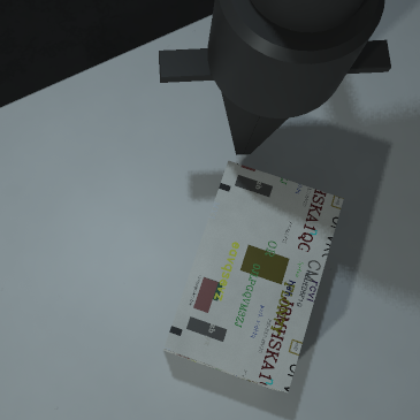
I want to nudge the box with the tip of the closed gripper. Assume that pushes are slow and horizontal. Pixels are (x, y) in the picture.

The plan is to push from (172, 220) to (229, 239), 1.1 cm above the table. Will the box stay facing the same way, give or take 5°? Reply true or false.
false
